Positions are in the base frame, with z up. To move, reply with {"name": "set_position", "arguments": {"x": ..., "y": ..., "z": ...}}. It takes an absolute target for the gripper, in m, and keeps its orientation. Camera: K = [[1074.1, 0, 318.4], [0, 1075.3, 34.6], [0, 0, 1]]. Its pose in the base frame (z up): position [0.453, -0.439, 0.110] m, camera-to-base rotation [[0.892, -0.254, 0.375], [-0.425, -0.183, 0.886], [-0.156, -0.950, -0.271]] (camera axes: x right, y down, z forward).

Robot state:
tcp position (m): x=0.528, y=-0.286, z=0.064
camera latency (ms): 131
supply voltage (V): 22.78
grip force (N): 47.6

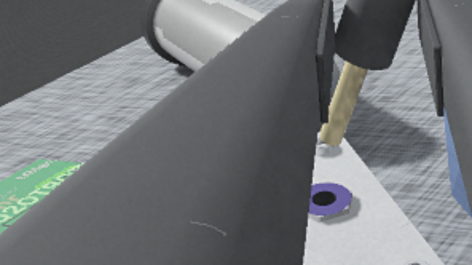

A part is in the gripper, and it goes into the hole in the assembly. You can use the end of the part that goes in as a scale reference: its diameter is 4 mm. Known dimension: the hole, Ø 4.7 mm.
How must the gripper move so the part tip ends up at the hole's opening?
{"name": "set_position", "arguments": {"x": 0.529, "y": -0.277, "z": 0.050}}
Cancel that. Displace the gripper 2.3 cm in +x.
{"name": "set_position", "arguments": {"x": 0.551, "y": -0.286, "z": 0.064}}
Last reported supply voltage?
22.78 V
